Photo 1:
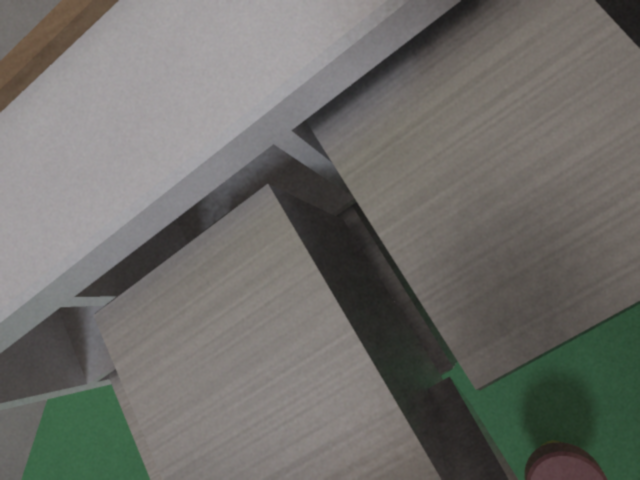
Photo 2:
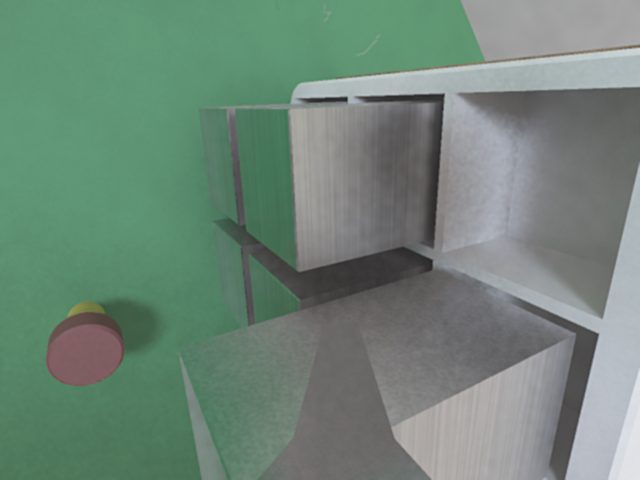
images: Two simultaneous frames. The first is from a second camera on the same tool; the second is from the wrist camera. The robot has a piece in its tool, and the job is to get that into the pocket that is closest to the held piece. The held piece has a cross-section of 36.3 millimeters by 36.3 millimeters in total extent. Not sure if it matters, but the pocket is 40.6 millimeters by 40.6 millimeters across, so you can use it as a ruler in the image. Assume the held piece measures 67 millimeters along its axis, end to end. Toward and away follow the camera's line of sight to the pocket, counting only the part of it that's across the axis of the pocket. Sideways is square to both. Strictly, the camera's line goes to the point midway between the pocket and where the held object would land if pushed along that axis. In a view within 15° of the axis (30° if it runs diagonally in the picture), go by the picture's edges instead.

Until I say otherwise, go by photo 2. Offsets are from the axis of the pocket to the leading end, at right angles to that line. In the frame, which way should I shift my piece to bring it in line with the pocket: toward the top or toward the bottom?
bottom
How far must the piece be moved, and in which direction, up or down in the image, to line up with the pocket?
1.4 mm down
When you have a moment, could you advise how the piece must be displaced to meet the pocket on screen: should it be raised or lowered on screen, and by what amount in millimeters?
Lowered, 1.4 mm
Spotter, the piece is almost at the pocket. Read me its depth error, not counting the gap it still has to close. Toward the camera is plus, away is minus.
+1.5 mm
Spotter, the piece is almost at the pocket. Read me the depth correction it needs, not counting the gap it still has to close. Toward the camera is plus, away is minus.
-1.5 mm
